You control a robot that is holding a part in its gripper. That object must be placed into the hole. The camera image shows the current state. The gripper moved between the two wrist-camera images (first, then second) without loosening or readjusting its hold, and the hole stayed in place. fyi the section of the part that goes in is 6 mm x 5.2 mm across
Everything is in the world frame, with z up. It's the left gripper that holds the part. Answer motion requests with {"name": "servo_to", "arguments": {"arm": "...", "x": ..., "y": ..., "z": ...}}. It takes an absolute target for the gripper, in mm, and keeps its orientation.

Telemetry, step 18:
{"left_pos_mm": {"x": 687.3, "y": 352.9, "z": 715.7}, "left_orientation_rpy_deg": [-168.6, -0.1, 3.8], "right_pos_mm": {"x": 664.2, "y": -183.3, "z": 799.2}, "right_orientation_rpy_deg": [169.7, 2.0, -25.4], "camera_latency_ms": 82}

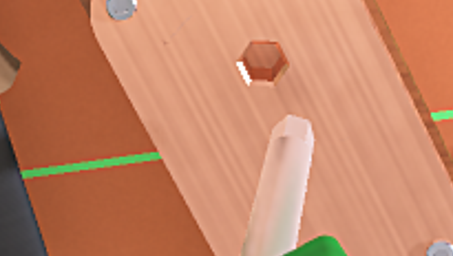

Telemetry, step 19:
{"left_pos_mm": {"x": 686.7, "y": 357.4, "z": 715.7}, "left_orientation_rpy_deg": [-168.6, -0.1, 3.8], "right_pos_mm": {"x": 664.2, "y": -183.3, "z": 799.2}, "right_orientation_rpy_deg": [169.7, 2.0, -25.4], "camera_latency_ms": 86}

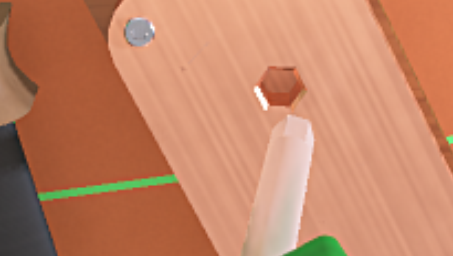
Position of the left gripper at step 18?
{"x": 687.3, "y": 352.9, "z": 715.7}
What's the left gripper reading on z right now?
715.7
